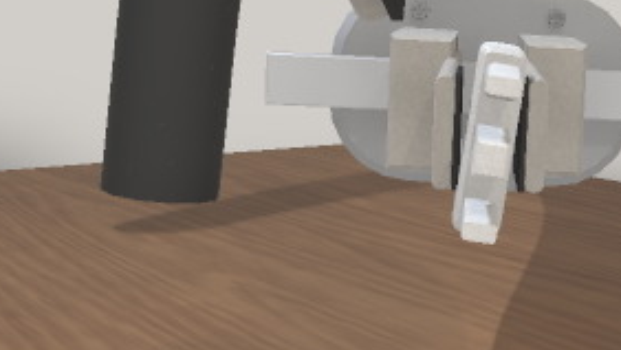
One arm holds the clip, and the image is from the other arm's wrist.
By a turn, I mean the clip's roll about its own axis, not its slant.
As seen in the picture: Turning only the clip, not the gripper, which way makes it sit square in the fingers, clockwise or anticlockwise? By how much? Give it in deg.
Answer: 7 degrees anticlockwise

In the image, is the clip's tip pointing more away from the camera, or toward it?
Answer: Toward
